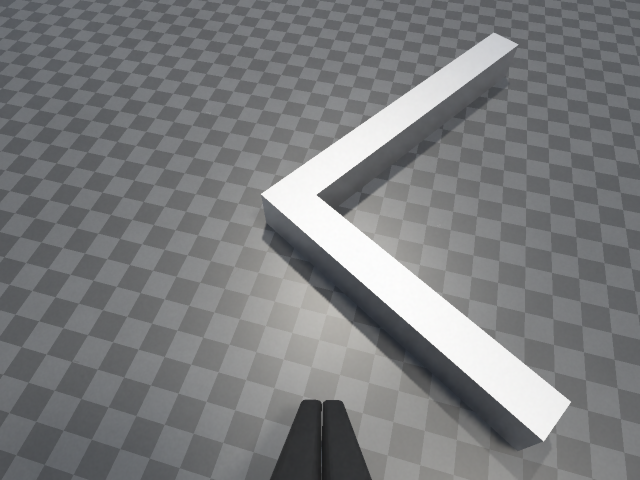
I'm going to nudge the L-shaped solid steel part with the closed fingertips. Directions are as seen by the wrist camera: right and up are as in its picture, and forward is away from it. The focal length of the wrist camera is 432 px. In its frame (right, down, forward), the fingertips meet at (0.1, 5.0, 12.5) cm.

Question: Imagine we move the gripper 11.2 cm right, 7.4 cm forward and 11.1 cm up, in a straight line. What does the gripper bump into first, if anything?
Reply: The L-shaped solid steel part

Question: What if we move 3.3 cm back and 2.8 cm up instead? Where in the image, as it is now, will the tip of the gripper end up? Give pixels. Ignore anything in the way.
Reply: (323, 339)

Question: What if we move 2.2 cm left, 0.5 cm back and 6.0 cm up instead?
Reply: (241, 203)
